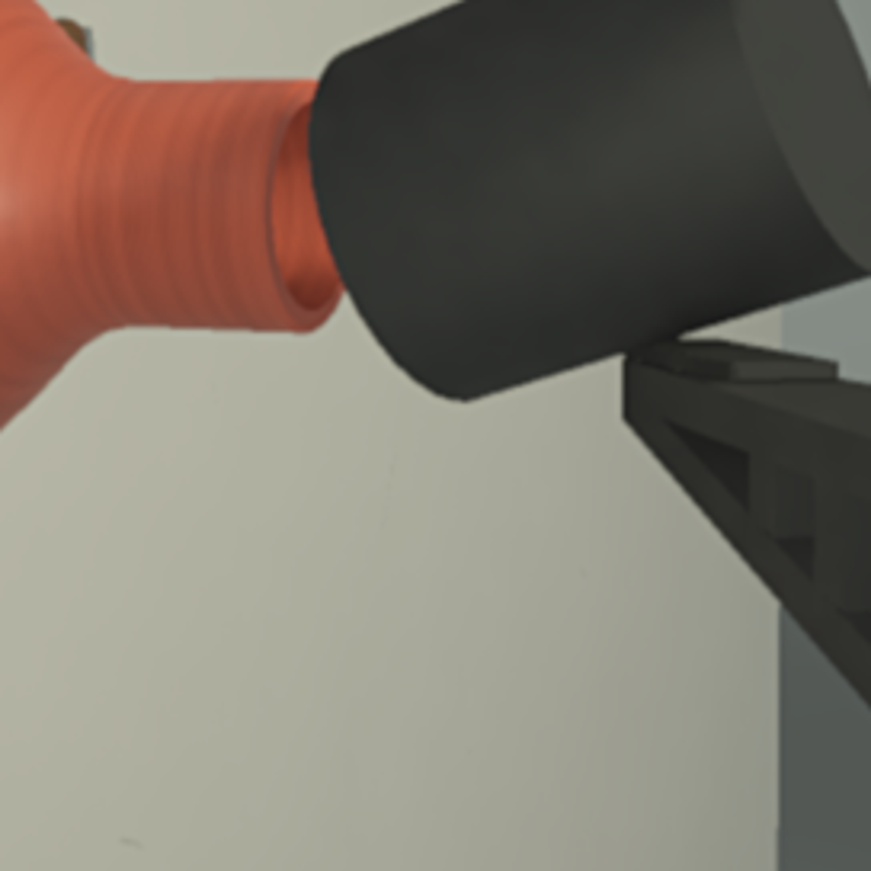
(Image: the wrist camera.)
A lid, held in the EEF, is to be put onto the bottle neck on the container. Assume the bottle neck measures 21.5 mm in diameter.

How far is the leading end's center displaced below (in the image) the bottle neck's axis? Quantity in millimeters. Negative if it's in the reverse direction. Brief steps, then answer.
Leading end at (414, 222), bottle neck at (314, 205)
Gap along the axis ≈ 14.6 mm
Pushed straight on, it lands at (233, 219)
Its miss has a component of 14.7 px toward the bottom of the picture
Scale that way ≈ 12.49 px/mm
Offset = 14.7 / 12.49 = 1.2 mm
Answer: 1.2
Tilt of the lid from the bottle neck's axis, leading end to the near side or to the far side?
Far side
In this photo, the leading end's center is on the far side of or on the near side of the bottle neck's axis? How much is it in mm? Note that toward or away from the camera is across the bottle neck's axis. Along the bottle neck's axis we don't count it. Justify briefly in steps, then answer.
Leading end at (414, 222), bottle neck at (314, 205)
Gap along the axis ≈ 14.6 mm
Pushed straight on, it lands at (233, 219)
Its miss has a component of 80.6 px to the near side
Scale that way ≈ 5.03 px/mm
Offset = 80.6 / 5.03 = 16.0 mm
Answer: Near side, 16.0 mm
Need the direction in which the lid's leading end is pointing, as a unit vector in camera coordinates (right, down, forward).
[-0.82, 0.33, 0.47]
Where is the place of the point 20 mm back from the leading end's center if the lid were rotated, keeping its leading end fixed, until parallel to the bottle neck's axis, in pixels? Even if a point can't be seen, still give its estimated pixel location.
(685, 226)
